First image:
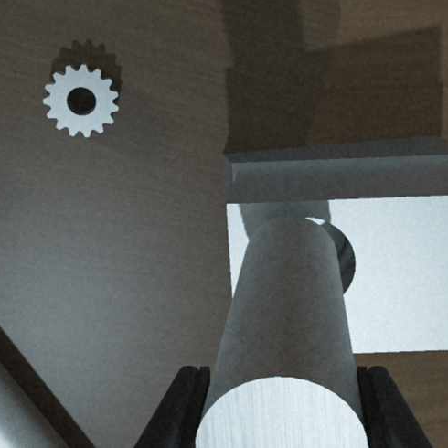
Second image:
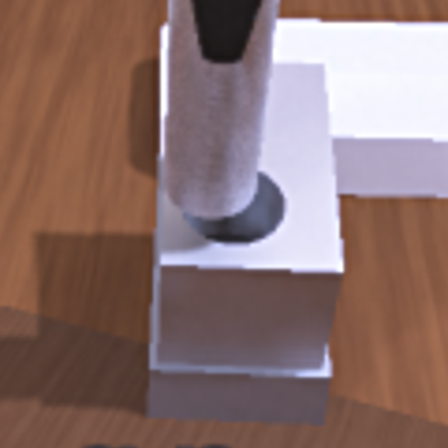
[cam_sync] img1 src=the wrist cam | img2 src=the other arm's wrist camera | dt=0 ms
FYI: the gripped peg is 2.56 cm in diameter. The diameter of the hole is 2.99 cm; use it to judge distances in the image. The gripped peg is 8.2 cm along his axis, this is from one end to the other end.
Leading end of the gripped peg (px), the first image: (290, 259)
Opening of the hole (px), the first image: (306, 265)
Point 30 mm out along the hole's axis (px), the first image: (310, 308)
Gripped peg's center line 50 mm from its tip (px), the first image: (286, 349)
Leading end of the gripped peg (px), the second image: (210, 181)
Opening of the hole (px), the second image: (233, 203)
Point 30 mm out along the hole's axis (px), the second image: (240, 130)
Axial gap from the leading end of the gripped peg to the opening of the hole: 14.2 mm
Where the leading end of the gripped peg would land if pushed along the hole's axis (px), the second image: (207, 214)
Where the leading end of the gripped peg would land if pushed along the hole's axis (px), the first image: (290, 243)
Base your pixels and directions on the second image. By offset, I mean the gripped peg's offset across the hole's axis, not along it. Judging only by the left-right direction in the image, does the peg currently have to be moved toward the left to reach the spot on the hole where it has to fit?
No
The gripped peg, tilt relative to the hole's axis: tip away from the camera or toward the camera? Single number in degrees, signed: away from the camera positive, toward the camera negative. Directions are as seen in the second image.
2
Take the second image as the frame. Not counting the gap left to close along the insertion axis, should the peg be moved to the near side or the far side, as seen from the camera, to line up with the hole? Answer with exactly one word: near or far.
far
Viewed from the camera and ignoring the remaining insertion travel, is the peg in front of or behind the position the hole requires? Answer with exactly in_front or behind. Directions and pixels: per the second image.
in_front
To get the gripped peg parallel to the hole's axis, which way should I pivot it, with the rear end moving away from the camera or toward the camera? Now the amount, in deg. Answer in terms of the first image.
0 degrees
